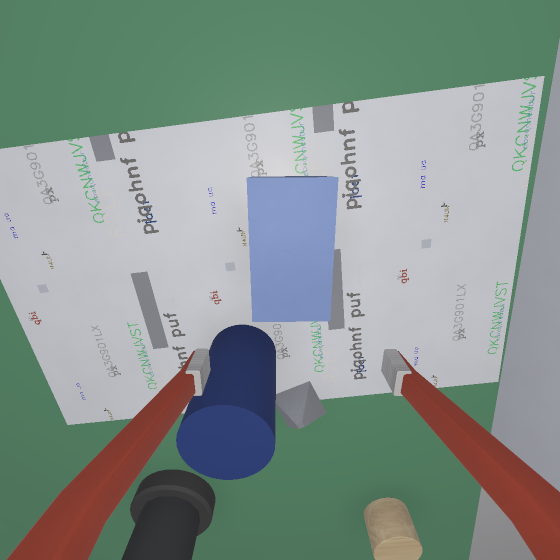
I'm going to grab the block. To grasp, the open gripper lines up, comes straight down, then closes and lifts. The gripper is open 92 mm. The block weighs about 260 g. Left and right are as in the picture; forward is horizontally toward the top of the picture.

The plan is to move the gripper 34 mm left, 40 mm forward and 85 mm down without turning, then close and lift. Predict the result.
A finger hits the block on the way in.
